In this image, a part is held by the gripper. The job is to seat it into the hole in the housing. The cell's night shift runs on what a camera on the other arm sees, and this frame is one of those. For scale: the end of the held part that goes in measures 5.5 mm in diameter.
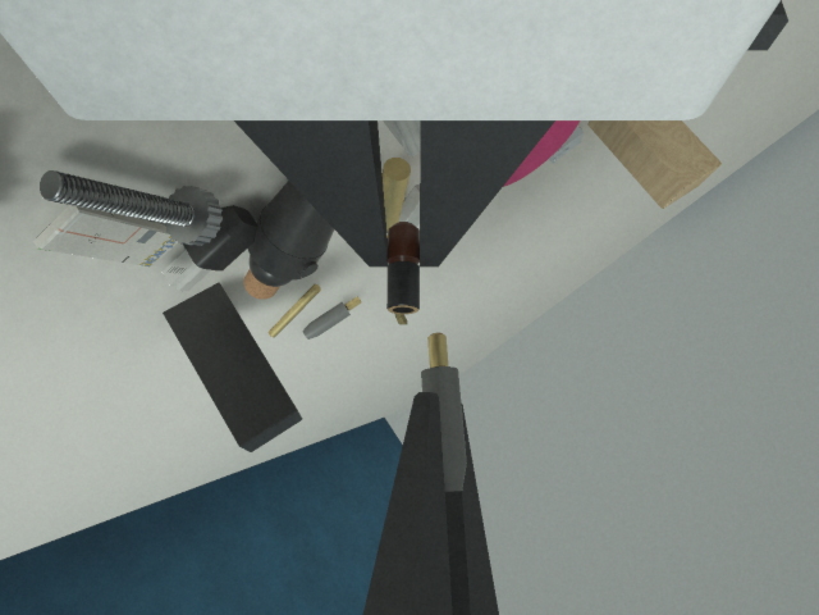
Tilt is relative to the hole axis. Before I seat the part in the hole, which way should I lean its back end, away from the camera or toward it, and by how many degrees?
Away from the camera, by 3.4 degrees.
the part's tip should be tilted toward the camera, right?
yes
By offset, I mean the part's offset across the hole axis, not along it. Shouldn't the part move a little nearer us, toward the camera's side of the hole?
Yes
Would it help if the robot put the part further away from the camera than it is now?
No
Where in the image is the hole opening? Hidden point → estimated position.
(403, 310)
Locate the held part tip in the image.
(436, 334)
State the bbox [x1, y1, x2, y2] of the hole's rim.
[392, 306, 414, 313]
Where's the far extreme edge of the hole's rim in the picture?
(403, 313)
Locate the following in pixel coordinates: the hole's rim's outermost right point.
(414, 310)
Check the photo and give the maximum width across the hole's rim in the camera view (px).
22 px
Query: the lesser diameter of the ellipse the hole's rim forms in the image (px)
6 px
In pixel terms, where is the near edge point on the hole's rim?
(402, 306)
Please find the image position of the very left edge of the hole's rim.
(392, 310)
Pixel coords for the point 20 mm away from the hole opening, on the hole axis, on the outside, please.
(402, 386)
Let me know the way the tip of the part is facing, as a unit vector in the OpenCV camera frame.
[-0.06, -0.93, 0.35]
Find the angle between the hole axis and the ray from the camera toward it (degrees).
73.9°
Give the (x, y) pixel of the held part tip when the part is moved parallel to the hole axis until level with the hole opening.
(436, 329)
